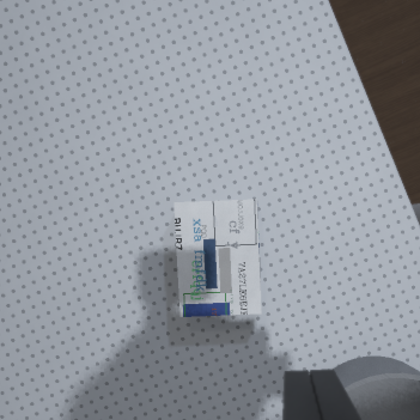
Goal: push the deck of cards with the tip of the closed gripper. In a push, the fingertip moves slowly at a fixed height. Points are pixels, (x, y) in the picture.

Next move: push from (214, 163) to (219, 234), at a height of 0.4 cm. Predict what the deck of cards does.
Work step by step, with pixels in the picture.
In the picture, it goes mostly down.
The center of mass is at (219, 257).
The push's line passes through the center of mass.
Pushing down, through the center of mass, slides it with almost no turn.
Answer: It slides along with almost no turn.
